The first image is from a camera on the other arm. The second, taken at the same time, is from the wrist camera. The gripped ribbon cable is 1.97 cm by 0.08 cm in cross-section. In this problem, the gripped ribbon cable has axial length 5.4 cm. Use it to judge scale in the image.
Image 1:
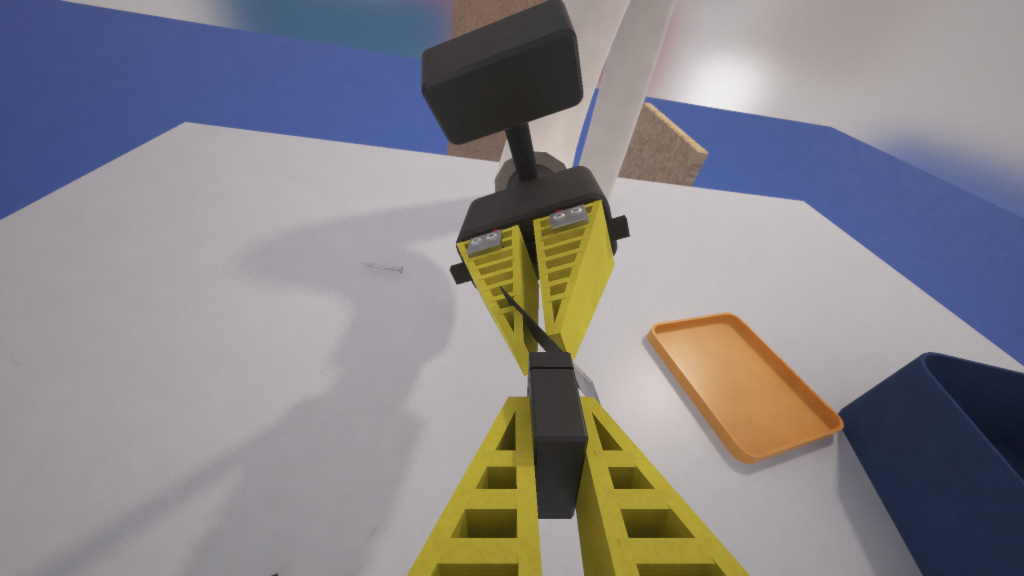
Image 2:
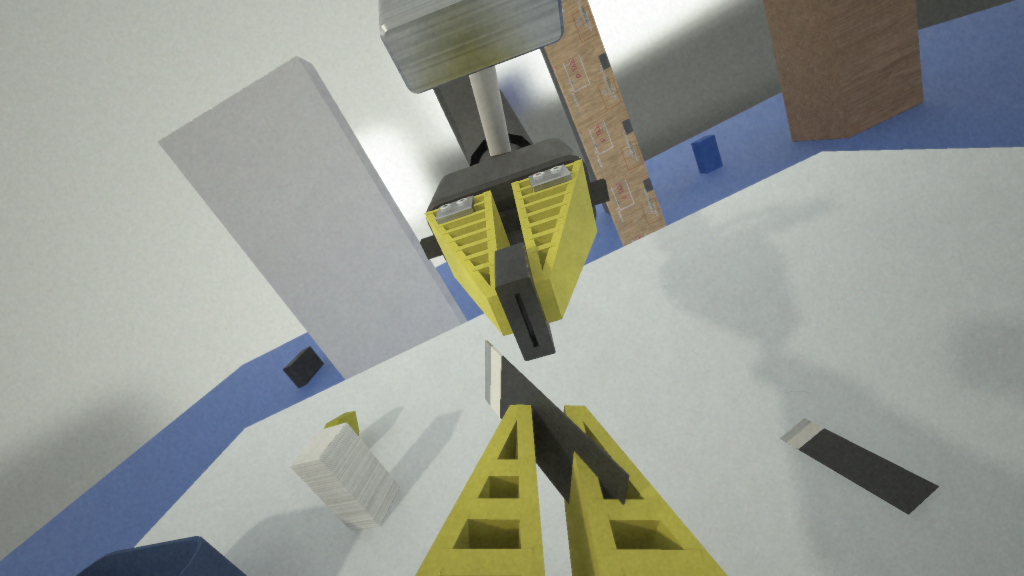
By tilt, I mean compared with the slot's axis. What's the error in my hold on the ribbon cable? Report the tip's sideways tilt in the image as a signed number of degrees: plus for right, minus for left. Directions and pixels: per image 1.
27°
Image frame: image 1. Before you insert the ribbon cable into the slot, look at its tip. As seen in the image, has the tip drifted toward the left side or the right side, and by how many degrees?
The right side, 27 degrees
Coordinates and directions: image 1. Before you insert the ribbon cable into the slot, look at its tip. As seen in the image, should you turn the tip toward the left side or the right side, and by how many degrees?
The left side, 27 degrees
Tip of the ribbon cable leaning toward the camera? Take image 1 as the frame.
No
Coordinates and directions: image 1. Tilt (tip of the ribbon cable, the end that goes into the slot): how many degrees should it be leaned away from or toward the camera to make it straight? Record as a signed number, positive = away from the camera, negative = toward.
-9°
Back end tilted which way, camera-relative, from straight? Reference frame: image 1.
Toward the camera.
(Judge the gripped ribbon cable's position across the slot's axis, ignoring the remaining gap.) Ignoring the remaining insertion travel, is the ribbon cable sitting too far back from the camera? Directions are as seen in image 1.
Yes.
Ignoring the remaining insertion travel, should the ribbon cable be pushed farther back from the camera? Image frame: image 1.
No.
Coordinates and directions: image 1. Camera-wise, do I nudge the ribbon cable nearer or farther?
nearer
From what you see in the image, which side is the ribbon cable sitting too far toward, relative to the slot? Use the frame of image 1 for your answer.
The right
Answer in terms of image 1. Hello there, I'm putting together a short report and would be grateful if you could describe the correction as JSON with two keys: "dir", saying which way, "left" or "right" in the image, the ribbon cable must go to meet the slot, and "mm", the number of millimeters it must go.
{"dir": "left", "mm": 13.6}
